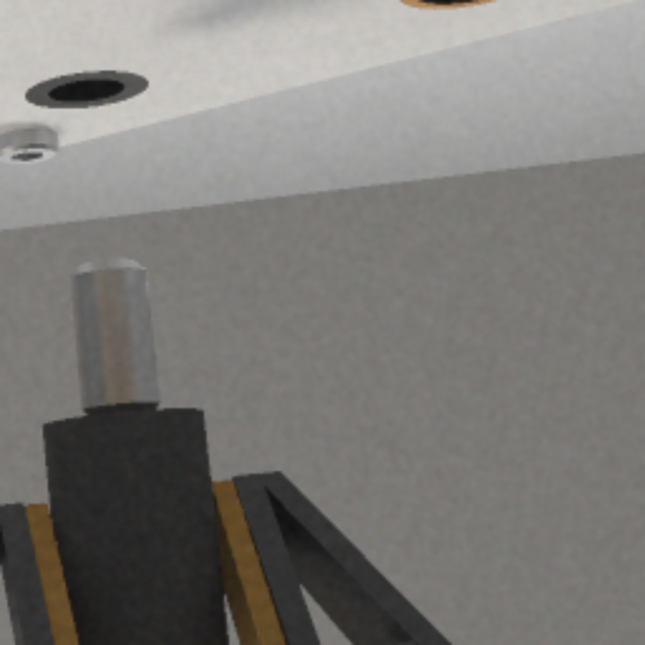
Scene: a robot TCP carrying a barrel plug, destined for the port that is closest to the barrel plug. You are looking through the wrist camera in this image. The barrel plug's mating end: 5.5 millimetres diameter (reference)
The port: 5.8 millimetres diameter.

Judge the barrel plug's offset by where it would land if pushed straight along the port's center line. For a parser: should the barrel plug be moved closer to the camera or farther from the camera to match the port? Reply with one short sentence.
It should be moved farther from the camera.
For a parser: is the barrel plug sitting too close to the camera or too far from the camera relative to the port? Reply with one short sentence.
It is too close to the camera.
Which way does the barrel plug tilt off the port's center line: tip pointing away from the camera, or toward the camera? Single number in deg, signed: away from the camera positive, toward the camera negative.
-1
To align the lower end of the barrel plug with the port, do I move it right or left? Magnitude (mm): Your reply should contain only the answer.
0.3 mm left
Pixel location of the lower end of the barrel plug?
[106, 263]
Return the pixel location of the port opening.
[86, 90]
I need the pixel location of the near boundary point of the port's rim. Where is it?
[85, 79]
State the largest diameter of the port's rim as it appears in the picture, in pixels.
77
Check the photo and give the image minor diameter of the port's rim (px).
22
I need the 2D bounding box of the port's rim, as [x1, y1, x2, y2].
[48, 78, 124, 101]
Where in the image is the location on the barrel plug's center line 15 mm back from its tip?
[128, 475]
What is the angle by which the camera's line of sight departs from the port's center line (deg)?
74
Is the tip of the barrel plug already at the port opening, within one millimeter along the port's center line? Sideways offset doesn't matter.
no
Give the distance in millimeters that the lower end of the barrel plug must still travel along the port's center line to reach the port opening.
14.2 mm
